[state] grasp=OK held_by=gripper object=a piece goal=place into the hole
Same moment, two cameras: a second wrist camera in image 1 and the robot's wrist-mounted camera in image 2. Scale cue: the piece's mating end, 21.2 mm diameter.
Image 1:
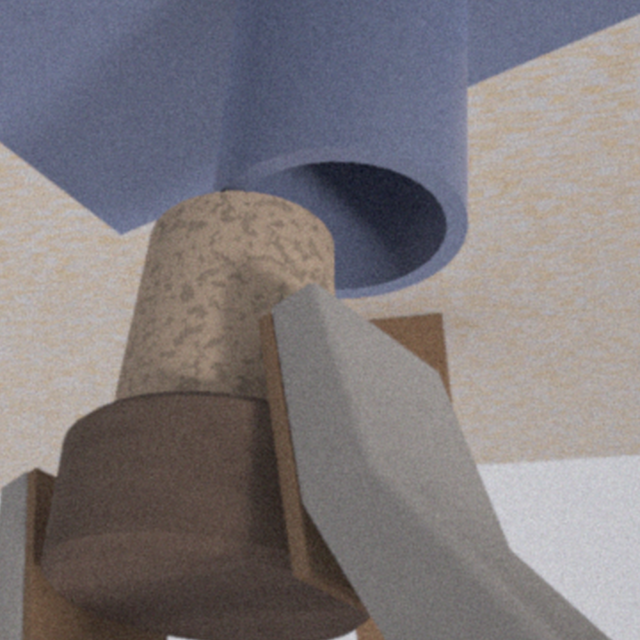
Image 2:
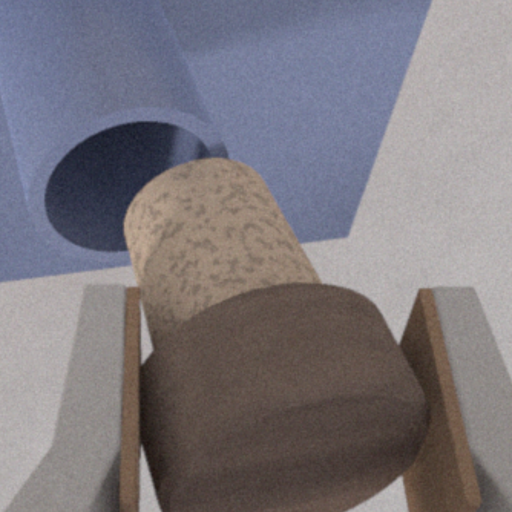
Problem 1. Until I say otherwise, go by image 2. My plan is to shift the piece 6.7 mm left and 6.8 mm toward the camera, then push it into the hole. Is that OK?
Yes. It's already straight, so go ahead.
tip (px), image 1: (240, 248)
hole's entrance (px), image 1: (334, 230)
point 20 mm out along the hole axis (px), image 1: (323, 402)
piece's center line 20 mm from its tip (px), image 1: (222, 417)
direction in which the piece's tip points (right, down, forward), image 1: [0.16, -0.88, 0.44]
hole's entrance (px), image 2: (130, 191)
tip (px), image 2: (196, 215)
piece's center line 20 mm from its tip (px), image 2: (244, 335)
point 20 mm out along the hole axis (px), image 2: (172, 313)
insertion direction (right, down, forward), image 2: [-0.24, -0.75, 0.61]
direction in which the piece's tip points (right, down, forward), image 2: [-0.24, -0.75, 0.62]
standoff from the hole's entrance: 1.5 mm
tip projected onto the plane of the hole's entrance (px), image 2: (193, 207)
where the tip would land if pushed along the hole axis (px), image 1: (241, 236)

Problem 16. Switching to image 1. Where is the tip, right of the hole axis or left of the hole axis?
left

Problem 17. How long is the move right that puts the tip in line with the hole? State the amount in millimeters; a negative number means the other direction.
9.4
